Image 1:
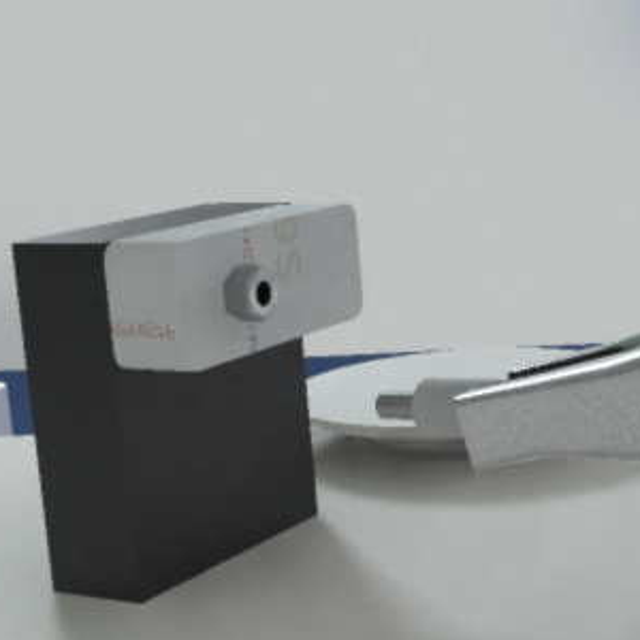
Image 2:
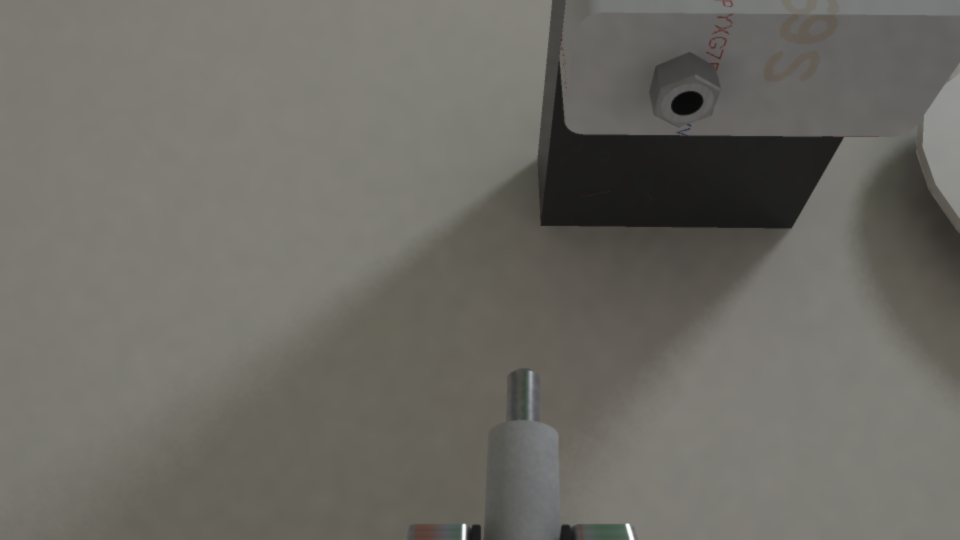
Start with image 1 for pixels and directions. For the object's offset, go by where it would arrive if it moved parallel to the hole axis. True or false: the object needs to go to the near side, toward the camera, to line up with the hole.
False
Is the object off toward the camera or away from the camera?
toward the camera
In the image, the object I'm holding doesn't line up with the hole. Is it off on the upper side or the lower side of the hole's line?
lower
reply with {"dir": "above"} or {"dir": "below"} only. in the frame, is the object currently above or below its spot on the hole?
{"dir": "below"}
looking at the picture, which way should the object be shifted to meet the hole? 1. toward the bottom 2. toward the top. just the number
2
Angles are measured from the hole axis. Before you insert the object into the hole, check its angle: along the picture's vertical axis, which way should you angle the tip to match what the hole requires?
Up
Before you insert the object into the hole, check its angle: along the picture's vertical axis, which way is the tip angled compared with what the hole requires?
Down
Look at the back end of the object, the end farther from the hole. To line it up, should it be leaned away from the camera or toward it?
Away
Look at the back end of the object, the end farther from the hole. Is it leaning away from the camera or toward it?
Toward it
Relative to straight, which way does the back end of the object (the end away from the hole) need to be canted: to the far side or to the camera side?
Far side
